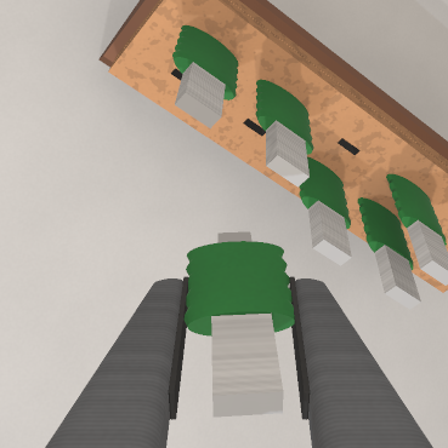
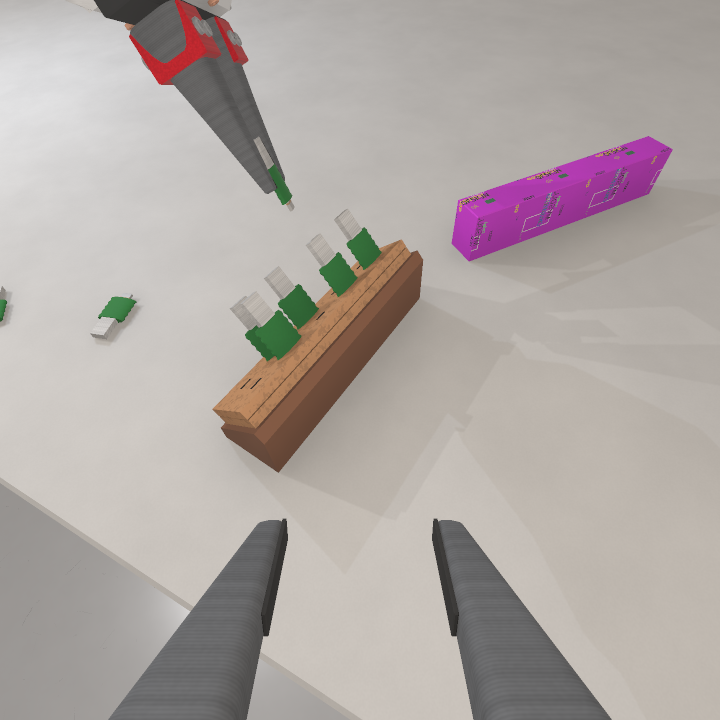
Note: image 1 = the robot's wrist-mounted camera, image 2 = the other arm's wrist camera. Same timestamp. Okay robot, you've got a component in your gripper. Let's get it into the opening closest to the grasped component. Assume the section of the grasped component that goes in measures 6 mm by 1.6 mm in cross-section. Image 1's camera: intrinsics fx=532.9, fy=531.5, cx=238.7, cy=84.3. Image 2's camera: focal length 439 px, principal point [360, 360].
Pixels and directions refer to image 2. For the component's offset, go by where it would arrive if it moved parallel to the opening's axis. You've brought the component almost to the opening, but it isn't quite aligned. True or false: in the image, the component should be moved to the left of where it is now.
True

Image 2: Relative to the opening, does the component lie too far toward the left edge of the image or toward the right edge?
It lies too far toward the right edge.

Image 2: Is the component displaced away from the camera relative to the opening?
Yes

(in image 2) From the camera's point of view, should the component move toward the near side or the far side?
Toward the near side.

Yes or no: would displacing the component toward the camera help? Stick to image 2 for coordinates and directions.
Yes

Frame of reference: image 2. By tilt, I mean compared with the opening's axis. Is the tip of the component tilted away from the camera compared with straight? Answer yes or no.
yes

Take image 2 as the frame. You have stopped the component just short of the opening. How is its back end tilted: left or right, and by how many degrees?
Right, 7°
